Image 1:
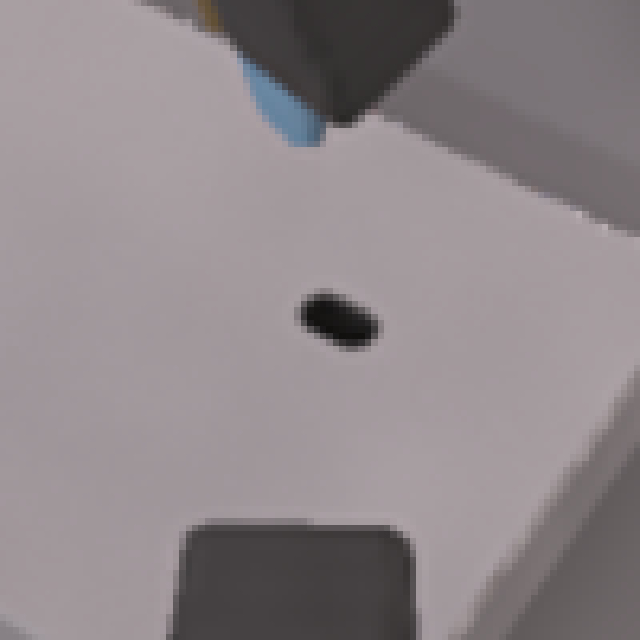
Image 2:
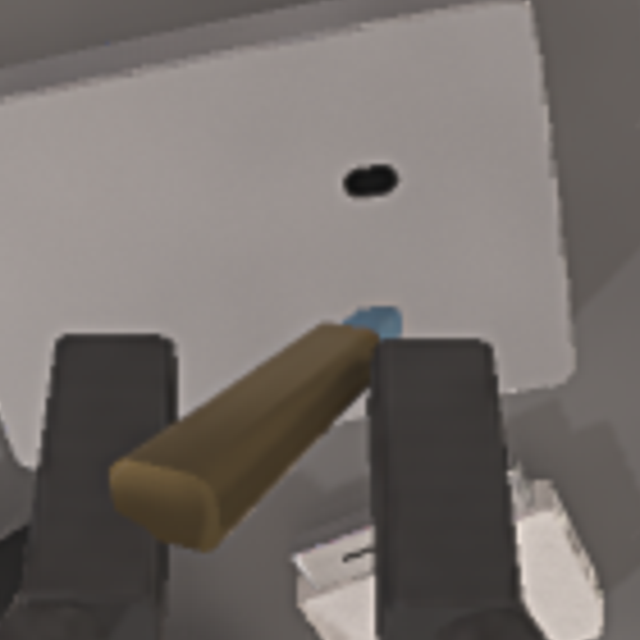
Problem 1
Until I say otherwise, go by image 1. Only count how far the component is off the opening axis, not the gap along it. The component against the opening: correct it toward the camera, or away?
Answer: away
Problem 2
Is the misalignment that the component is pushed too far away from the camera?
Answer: No
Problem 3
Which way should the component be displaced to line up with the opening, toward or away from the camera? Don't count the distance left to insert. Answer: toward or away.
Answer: away
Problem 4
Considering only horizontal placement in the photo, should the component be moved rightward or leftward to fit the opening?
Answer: It should be moved rightward.
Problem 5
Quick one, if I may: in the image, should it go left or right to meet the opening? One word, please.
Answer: right
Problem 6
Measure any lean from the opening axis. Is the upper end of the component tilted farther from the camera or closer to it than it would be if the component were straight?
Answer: farther
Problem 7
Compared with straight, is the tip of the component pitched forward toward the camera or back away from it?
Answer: The tip is pitched forward toward the camera.
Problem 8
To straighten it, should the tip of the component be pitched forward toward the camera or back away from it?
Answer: The tip should be pitched back away from the camera.
